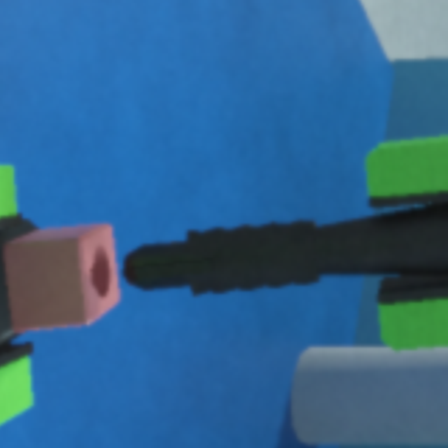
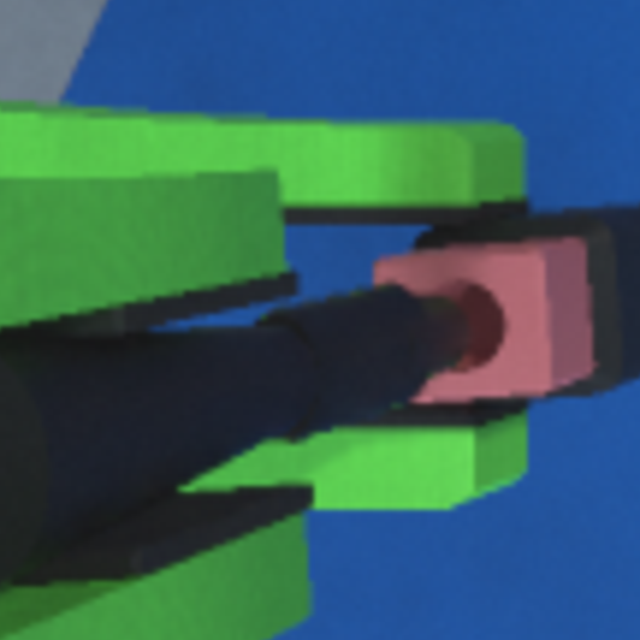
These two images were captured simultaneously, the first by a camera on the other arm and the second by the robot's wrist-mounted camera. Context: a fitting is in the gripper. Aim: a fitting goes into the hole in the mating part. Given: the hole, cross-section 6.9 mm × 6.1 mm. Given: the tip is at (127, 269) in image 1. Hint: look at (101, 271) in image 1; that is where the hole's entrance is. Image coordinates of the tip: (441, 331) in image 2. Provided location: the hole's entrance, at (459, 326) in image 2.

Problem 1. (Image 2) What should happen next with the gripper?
It's lined up and straight, so push it straight in.
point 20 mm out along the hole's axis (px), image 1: (282, 254)
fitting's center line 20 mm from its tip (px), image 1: (307, 252)
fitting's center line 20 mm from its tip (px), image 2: (287, 374)
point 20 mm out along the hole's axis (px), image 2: (312, 367)
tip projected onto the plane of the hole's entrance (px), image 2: (459, 326)
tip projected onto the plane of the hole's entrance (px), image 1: (101, 271)
